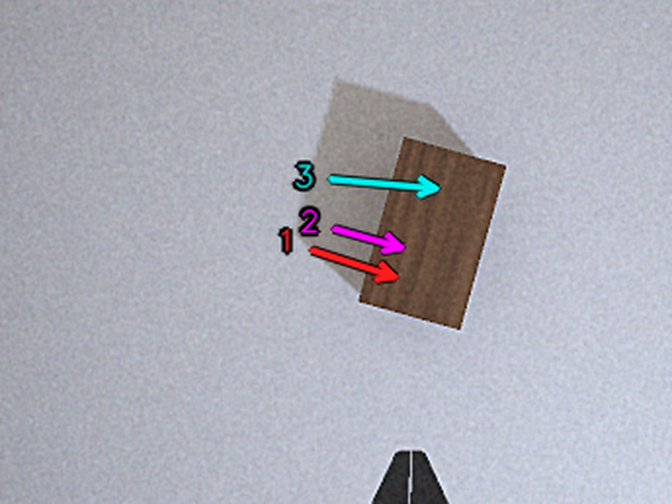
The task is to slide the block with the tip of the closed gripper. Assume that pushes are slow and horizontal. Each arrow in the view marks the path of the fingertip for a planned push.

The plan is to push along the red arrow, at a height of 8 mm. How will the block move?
It slides, and turns counterclockwise by about 25° (seen from above).
